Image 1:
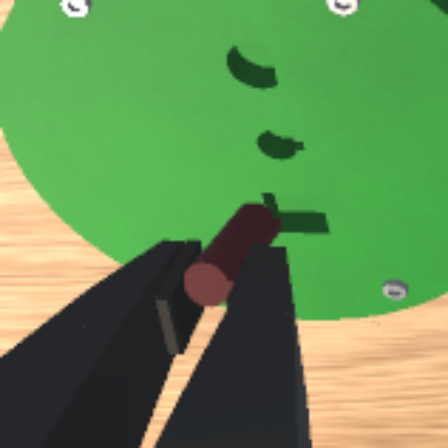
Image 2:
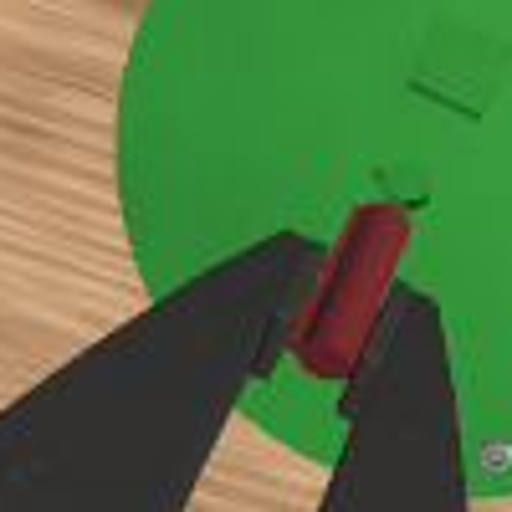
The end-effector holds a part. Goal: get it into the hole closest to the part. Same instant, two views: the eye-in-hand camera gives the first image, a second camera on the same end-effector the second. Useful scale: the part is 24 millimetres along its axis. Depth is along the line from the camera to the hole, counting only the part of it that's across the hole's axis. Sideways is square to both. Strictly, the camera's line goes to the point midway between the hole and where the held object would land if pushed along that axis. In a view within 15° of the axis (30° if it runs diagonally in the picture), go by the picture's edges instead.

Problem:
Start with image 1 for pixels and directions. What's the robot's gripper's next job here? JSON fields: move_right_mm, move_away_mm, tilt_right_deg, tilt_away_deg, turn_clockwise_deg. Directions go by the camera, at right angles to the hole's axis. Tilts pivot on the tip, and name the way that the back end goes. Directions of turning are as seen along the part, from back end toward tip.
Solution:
{"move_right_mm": 0.0, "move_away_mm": 0.0, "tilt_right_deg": 11, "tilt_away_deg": 26, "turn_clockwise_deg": -1}
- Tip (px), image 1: (255, 222)
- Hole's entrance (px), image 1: (277, 145)
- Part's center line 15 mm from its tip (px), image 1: (226, 259)
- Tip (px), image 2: (386, 222)
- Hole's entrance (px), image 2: (404, 186)
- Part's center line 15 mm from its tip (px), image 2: (348, 305)
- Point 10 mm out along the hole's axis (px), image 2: (394, 205)
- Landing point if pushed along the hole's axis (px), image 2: (404, 186)
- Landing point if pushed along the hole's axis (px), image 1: (277, 145)
